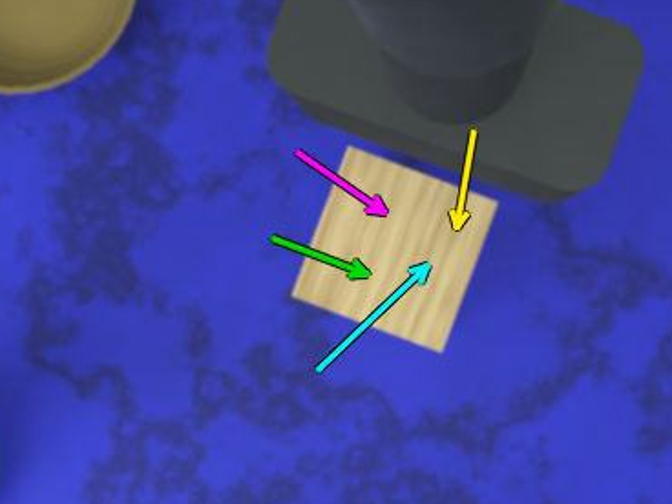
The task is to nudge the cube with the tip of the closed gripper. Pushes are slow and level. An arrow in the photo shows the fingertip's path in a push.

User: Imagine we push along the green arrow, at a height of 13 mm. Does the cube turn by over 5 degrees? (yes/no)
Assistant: yes
